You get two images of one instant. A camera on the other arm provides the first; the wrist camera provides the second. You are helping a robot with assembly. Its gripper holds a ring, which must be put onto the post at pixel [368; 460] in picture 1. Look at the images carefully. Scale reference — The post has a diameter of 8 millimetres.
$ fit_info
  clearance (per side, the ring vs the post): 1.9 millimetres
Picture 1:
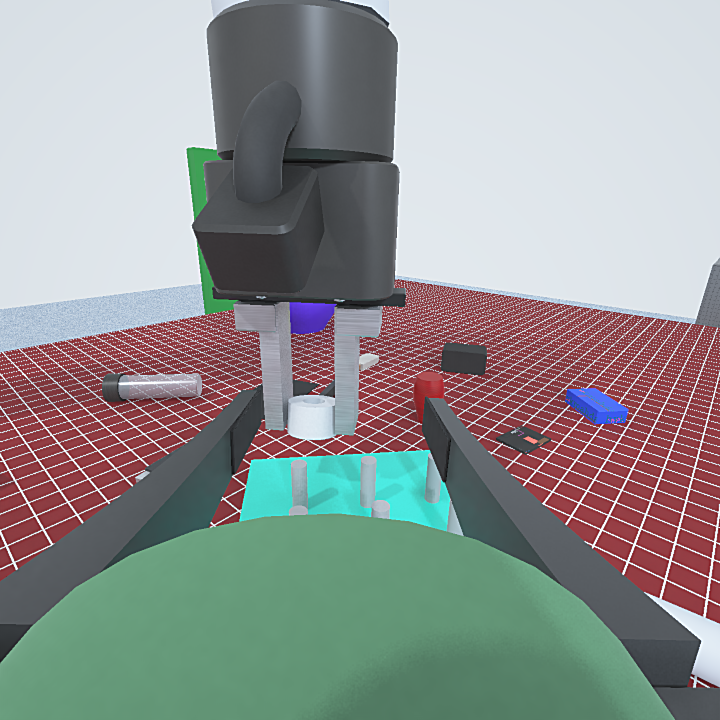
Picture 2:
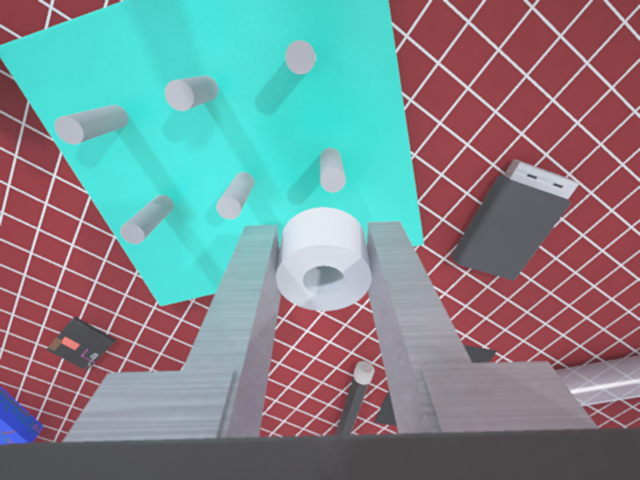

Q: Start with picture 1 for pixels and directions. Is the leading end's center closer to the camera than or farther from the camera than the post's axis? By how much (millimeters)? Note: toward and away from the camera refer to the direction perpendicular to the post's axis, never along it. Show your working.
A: Picture 1: leading end at (312, 431), post at (368, 460)
Picture 2: leading end at (323, 241), post at (228, 208)
Let g be the gap along the axis, d the offset away from picture 1's camera, and s the offset to the right in picture 1
s ≈ -29.1 mm
In picture 1 it looks 13.6 mm out along the axis: 0.84 g + 0.55 d + 0.04 s = 13.6
In picture 2 it looks 30.1 mm across the axis (right is positive): 0.7 d - 0.71 s = 30.1
Solving: g = 8.7 mm, d = 13.5 mm
Answer: 13.5 mm farther
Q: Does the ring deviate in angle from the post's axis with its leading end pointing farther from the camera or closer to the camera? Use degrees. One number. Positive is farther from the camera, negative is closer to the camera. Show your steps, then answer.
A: If it were straight, the ring would be seen about 60° from end-on
It's seen about 71° from end-on
Its tail end leans 71 - 60 = 11° farther from the camera, so its leading end points closer to the camera
Answer: -11
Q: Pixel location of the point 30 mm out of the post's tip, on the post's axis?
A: (370, 407)
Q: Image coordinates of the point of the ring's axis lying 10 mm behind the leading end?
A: (313, 413)
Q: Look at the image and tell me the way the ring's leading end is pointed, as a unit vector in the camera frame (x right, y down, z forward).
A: [-0.05, 0.99, 0.16]
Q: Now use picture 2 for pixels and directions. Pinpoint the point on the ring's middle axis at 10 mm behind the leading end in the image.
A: (323, 263)
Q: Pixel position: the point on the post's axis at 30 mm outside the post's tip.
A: (201, 255)
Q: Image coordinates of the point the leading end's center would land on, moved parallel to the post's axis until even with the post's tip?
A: (322, 228)
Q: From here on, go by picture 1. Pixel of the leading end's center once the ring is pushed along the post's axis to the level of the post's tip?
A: (313, 446)
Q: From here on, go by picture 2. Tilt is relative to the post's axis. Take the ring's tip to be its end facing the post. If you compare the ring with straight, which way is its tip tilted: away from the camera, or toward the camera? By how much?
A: Toward the camera, 11 degrees
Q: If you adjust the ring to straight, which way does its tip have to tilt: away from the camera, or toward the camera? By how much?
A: Away from the camera, 11 degrees
